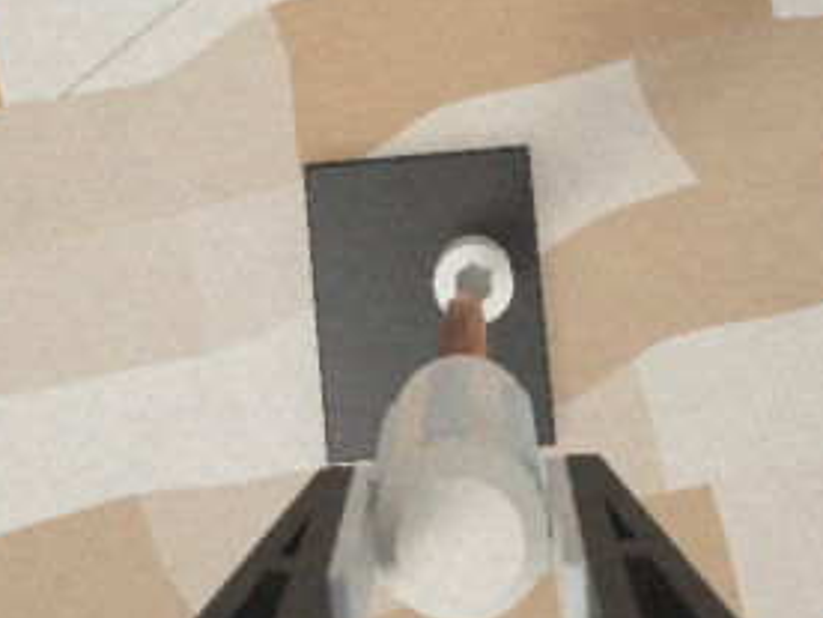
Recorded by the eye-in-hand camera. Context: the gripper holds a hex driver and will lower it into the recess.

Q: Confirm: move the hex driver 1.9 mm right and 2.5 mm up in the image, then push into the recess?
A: Yes. It's already straight, so go ahead.
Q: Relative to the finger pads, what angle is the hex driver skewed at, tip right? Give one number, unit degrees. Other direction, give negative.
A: 0
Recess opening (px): (473, 284)
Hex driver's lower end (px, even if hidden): (464, 310)
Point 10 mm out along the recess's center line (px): (473, 294)
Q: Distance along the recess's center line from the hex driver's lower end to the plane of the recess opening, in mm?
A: Can't tell exactly from nearly end-on: probably 4 to 32 mm. A look from the side would settle it.
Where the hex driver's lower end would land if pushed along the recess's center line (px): (465, 295)
